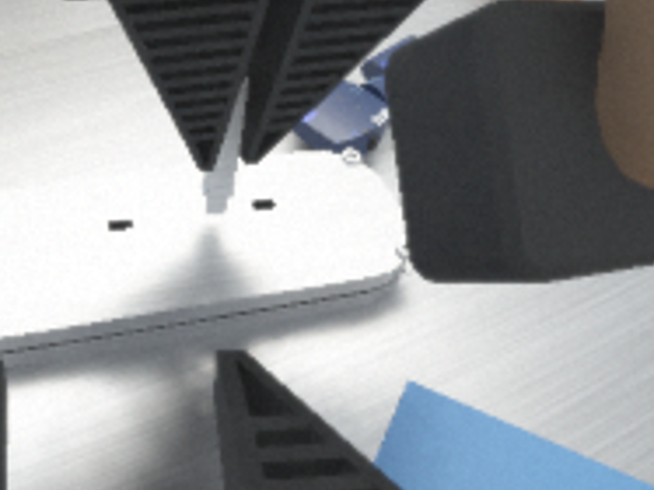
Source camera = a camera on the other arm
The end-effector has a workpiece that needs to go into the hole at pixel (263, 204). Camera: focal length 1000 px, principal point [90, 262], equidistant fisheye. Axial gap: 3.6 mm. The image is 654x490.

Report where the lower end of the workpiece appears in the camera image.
[214, 212]

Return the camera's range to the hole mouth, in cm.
25.7 cm

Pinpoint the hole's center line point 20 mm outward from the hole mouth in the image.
[275, 145]

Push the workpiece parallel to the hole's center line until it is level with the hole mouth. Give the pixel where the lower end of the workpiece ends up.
[212, 222]

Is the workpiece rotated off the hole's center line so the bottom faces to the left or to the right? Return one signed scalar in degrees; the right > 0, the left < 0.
1

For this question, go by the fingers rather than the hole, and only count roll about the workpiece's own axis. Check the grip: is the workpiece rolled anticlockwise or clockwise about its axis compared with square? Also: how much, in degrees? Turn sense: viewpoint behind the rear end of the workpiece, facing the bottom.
Can't tell exactly from this view: probably between 31° clockwise and 25° anticlockwise. I'd look again from closer, or from another side.

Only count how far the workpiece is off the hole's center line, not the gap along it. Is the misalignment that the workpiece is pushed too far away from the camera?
No

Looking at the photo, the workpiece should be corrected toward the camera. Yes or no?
No

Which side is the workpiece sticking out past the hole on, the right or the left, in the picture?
left

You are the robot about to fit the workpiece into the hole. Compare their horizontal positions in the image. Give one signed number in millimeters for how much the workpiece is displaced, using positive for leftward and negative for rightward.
+12 mm

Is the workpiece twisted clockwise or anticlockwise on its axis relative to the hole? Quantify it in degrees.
Can't tell exactly from this view: somewhere between 33° clockwise and 23° anticlockwise. I'd look again from closer, or from another side.

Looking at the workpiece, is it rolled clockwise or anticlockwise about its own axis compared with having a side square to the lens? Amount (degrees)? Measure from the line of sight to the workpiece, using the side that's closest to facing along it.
Hard to tell from this view: somewhere between 16° clockwise and 41° anticlockwise. I'd look again from closer, or from another side.

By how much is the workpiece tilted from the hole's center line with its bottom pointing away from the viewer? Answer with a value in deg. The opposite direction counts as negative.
1
